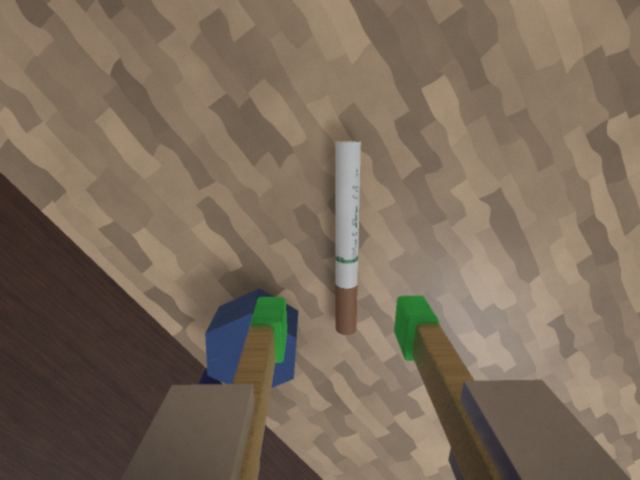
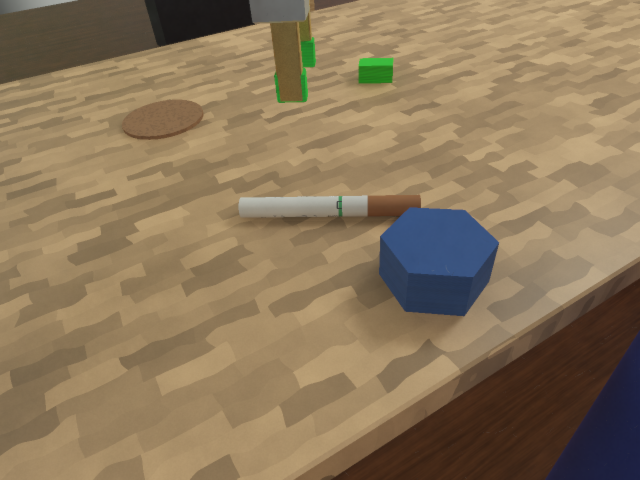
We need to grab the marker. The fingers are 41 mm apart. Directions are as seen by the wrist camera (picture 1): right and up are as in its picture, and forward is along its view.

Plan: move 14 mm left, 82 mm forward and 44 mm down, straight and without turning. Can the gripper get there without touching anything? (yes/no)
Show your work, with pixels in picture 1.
Path of the gripper's tip: (340, 315) to (311, 354)
Height above the table: 115 mm to 53 mm
Nothing is in the way.
Answer: yes
